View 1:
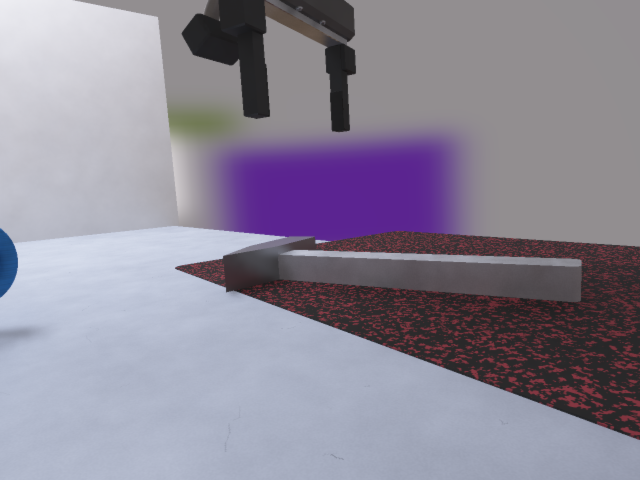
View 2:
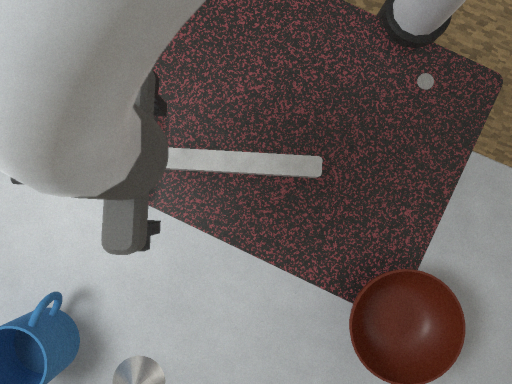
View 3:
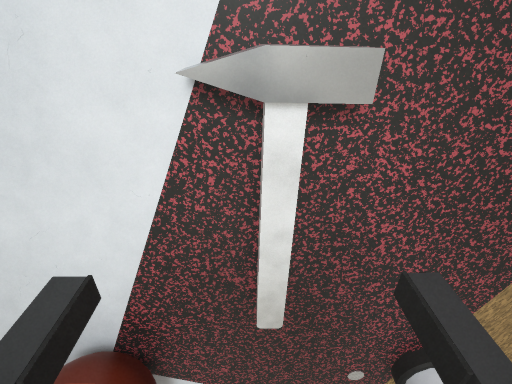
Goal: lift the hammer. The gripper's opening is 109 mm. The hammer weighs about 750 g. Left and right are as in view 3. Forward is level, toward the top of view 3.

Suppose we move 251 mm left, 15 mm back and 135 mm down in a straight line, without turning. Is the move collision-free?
No
